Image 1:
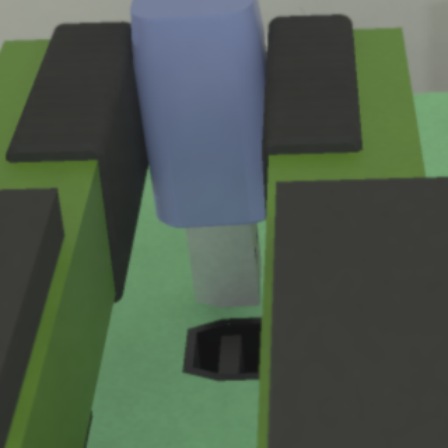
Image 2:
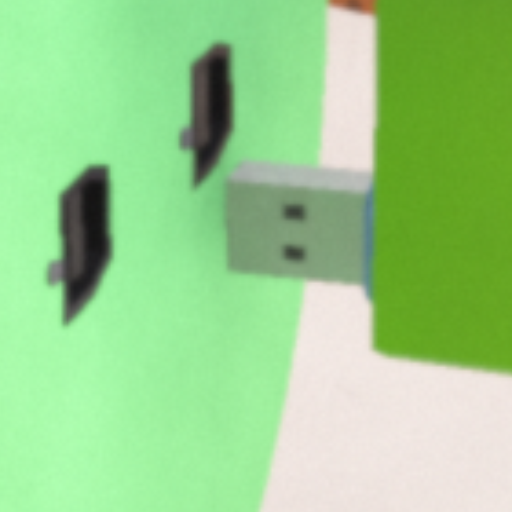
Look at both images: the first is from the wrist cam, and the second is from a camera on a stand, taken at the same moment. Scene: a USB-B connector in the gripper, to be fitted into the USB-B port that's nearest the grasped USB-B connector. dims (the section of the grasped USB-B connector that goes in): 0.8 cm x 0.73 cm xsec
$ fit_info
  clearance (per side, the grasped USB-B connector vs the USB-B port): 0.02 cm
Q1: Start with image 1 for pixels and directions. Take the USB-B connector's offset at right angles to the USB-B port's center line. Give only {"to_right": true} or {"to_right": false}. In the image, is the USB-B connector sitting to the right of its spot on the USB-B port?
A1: {"to_right": true}

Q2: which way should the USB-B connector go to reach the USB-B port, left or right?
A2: left

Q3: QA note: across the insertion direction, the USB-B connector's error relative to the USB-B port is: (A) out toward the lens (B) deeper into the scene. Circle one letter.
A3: B
